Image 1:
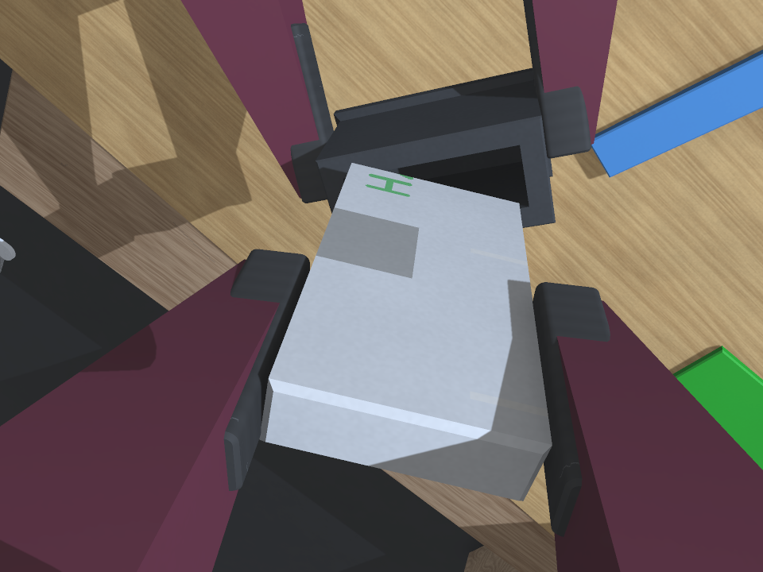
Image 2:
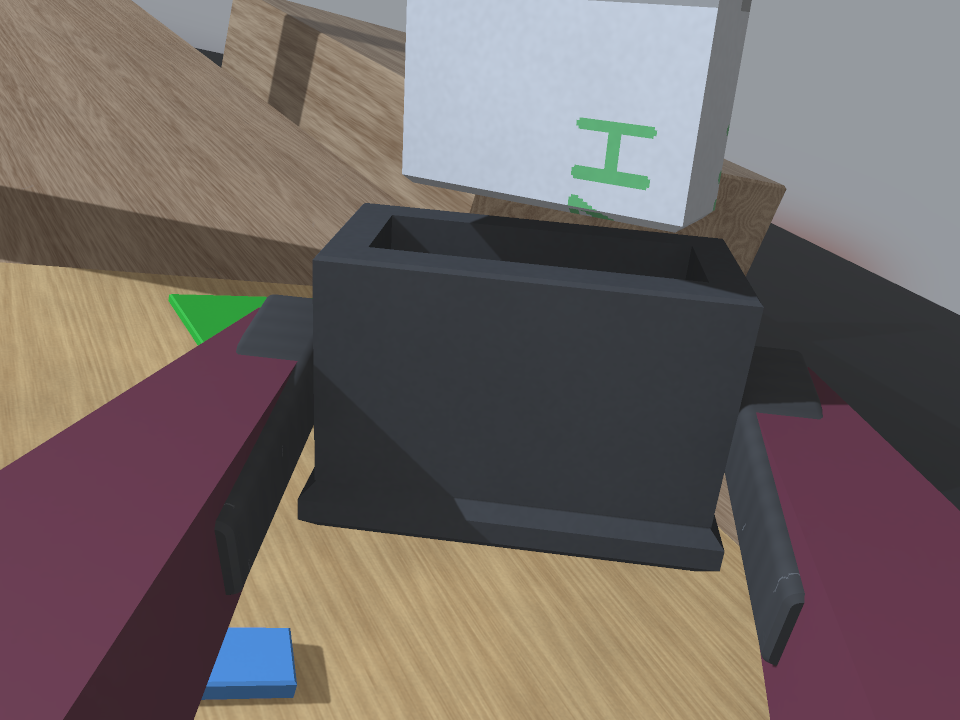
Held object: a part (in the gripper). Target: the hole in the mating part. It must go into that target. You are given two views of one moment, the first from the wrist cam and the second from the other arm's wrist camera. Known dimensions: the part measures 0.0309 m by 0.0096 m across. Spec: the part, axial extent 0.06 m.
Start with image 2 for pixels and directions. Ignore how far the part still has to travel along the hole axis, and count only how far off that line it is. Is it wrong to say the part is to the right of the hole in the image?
No
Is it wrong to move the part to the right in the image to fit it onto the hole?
Yes
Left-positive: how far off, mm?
-0.8 mm
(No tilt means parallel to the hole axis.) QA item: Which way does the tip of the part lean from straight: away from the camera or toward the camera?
The tip leans 2.3° toward the camera.
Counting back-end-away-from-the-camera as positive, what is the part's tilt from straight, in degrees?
2.3 degrees
